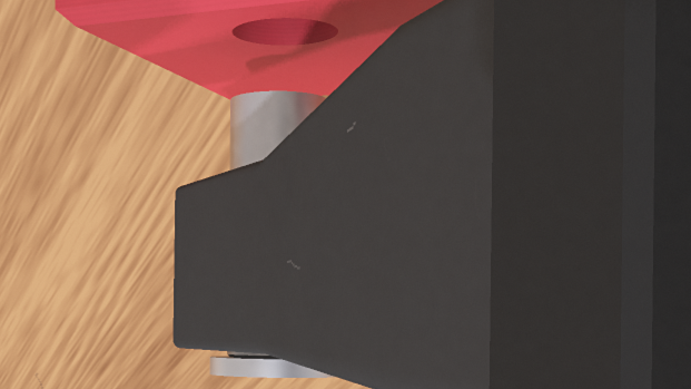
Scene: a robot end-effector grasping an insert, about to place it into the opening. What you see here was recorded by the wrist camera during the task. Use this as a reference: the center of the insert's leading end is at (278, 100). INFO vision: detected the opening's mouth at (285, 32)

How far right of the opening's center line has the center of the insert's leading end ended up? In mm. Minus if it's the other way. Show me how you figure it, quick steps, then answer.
Leading end at (278, 100), opening at (285, 32)
Gap along the axis ≈ 6.5 mm
Pushed straight in, it lands at (279, 44)
Its miss has a component of 5.5 px left
Scale that way ≈ 8.82 px/mm
Offset = 5.5 / 8.82 = 0.6 mm
Answer: -0.6

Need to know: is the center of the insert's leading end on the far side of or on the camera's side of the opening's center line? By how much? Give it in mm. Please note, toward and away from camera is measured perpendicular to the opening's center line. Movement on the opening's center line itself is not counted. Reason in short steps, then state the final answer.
Leading end at (278, 100), opening at (285, 32)
Gap along the axis ≈ 6.5 mm
Pushed straight in, it lands at (279, 44)
Its miss has a component of 12.2 px away from the camera
Scale that way ≈ 2.22 px/mm
Offset = 12.2 / 2.22 = 5.5 mm
Answer: Far side, 5.5 mm
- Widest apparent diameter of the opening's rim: 106 px
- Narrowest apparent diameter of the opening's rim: 27 px
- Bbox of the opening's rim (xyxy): [232, 18, 338, 45]
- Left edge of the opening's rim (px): (232, 32)
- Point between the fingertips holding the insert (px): (265, 270)
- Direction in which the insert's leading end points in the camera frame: [0.01, -1.00, 0.01]
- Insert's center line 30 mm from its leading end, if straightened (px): (276, 360)
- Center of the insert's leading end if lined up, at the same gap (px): (284, 90)
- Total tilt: 1°
